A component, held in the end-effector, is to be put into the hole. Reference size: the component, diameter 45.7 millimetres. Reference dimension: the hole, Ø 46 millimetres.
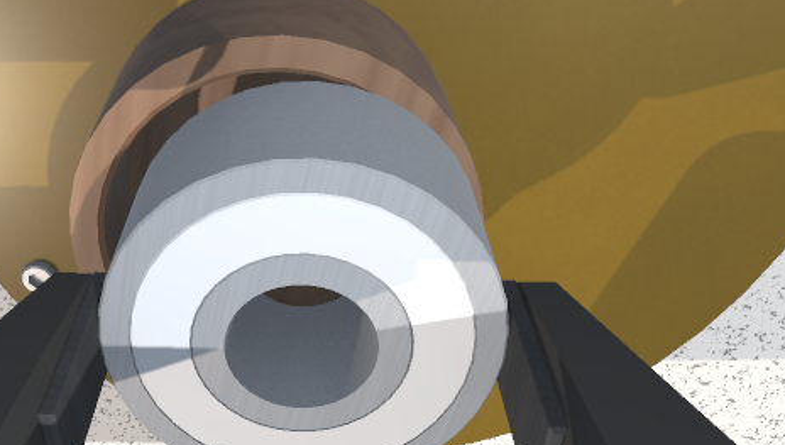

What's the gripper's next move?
Move the component 4 mm left. Then guide it straight in.
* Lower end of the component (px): (303, 252)
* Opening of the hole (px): (276, 246)
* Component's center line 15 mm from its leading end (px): (301, 318)
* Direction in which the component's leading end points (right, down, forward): [0.04, -0.62, 0.78]
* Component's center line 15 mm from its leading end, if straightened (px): (306, 318)
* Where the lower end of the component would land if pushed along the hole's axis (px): (303, 247)
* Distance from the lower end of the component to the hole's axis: 4 mm
